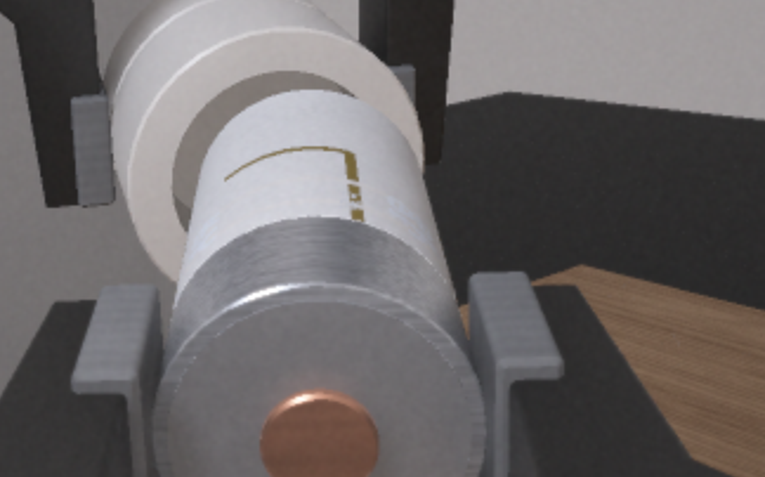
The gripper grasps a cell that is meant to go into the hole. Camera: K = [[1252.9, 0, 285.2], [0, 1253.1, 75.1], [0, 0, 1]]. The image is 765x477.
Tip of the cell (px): (310, 196)
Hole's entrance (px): (280, 176)
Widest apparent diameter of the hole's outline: 219 px
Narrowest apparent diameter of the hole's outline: 199 px
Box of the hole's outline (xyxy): [172, 70, 384, 277]
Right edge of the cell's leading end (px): (423, 196)
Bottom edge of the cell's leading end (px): (309, 299)
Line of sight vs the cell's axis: 22 deg
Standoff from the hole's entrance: 9.9 mm
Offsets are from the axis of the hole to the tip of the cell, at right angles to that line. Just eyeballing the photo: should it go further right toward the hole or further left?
It should go further left.
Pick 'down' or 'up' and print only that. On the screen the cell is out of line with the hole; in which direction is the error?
up
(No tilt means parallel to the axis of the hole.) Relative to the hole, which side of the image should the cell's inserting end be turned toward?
Left
